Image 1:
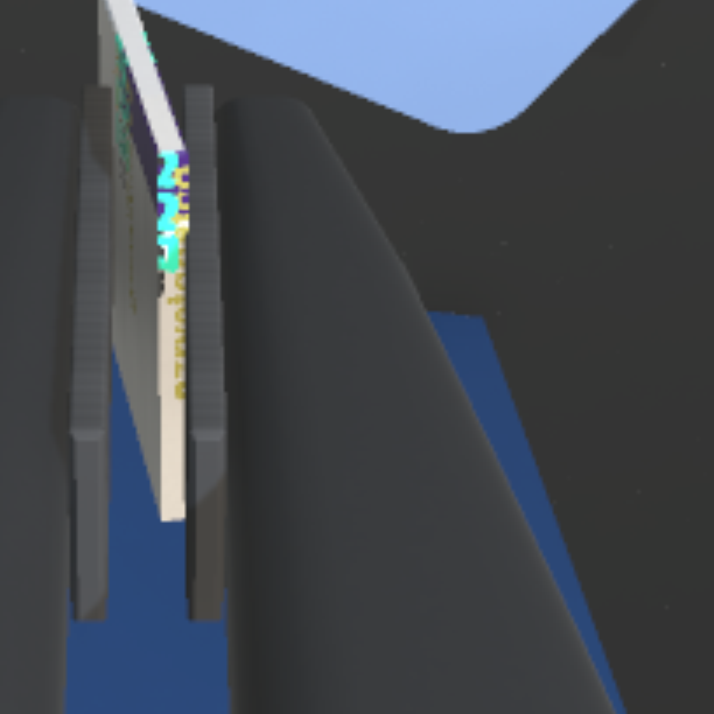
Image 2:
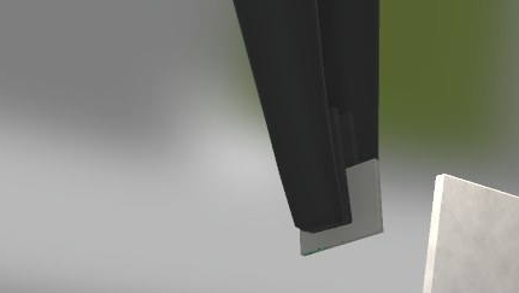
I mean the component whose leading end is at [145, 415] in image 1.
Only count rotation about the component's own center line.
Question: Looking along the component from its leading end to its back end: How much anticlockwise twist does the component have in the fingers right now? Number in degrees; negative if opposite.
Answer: -11
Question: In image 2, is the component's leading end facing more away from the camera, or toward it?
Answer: Toward
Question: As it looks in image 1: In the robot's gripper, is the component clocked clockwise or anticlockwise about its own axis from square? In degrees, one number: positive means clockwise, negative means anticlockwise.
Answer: -11
